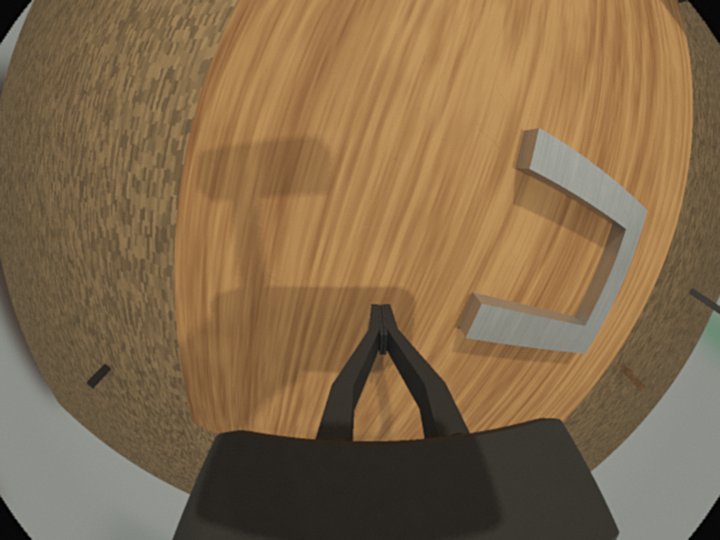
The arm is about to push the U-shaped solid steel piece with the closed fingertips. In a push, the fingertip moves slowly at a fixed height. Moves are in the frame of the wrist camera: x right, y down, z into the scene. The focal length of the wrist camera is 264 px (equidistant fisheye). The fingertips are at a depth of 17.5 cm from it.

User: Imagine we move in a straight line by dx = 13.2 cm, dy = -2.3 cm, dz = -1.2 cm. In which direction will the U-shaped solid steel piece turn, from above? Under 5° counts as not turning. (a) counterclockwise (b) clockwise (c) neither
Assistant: c

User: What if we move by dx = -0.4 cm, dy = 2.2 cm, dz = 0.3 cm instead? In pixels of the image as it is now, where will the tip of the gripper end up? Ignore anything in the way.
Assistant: (373, 344)

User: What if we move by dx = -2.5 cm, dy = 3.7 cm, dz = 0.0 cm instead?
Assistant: (344, 365)
